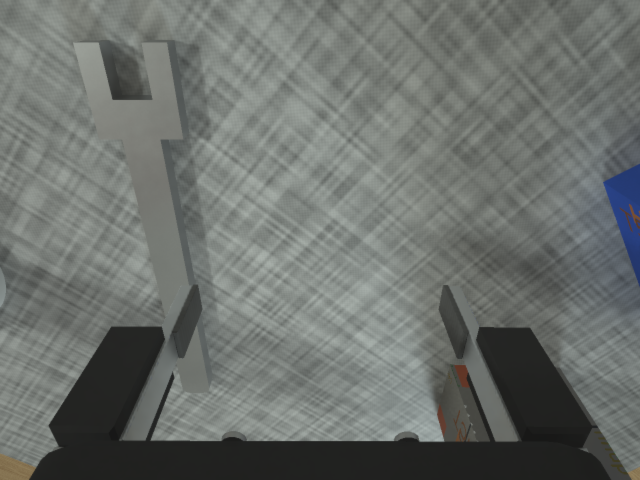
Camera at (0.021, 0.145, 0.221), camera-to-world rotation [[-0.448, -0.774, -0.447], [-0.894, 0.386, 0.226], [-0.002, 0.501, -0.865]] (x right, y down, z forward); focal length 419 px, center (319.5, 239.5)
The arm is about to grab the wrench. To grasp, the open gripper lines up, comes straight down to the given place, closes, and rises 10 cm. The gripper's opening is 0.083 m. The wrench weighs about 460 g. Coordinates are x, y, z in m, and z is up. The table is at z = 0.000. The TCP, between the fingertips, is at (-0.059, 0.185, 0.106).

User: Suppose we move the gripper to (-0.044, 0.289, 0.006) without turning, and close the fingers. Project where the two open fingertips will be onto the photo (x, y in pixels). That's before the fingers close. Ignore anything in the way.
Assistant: (82, 237) and (222, 237)

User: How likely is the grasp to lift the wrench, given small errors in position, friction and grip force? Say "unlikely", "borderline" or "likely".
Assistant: likely

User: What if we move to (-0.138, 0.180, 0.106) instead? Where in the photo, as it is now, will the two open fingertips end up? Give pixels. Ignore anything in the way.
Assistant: (316, 423) and (510, 424)

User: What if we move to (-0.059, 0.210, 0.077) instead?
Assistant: (168, 275) and (366, 275)
